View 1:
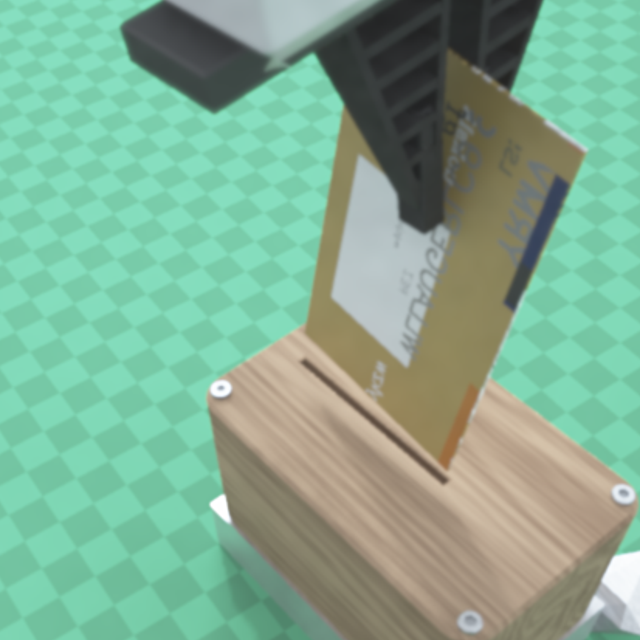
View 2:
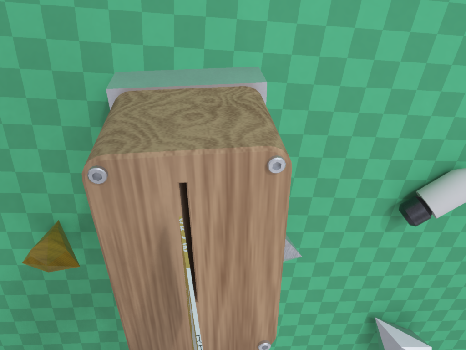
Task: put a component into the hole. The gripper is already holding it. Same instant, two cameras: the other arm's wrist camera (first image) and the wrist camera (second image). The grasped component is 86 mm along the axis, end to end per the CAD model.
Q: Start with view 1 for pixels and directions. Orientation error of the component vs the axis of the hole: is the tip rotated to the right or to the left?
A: Left
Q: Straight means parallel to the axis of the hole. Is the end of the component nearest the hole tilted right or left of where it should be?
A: left
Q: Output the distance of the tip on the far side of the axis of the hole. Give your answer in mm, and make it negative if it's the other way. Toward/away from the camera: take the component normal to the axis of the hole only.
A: -2.2
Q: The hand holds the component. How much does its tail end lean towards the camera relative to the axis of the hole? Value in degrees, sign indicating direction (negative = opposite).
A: -1
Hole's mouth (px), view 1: (370,417)
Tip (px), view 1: (373,399)
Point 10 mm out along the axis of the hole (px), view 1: (372,391)
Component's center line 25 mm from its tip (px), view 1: (394,326)
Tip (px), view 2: (185,276)
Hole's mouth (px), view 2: (189,250)
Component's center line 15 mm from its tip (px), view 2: (191,317)
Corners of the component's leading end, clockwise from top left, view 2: (179,219), (182,219), (191,318), (188,319)
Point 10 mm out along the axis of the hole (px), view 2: (189,272)
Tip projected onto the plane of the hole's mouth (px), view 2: (186,254)
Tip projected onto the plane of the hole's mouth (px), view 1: (372,424)
